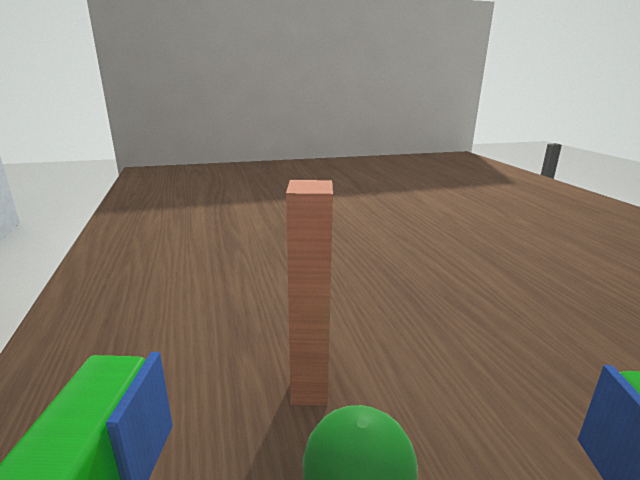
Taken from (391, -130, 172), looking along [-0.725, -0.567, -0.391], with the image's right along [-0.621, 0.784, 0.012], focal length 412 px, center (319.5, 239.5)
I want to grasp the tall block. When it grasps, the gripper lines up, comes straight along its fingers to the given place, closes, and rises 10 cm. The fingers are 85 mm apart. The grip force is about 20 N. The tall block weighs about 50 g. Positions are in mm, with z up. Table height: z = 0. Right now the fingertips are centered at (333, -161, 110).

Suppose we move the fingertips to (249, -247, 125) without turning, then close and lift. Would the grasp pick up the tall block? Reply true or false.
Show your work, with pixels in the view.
Open fingertips: (217, 176) and (404, 179)
Their height above the table: 125 mm
Way in: clear.
The fingers overlap it by 11 mm from their tips.
Width at the pads: 20 mm
Once gripped, the pads press on it head-on.
Weight: about 50 g
Center of mass: (310, 299)
The pads can hold that.
Answer: true

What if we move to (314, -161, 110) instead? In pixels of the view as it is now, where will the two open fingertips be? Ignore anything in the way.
(235, 346) and (600, 357)

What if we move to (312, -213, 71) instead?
(150, 375) and (394, 382)

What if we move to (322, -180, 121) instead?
(155, 296) and (514, 306)

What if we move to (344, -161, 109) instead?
(113, 430) and (576, 446)

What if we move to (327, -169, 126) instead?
(159, 299) and (567, 310)

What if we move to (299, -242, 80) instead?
(137, 309) and (347, 315)
